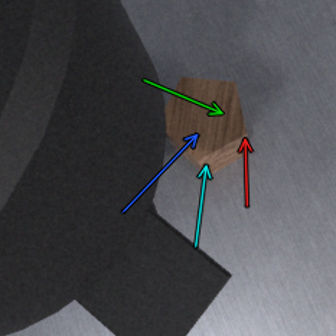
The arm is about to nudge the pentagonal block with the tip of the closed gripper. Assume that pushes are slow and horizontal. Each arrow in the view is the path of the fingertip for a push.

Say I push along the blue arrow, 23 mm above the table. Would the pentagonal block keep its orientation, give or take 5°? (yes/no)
yes
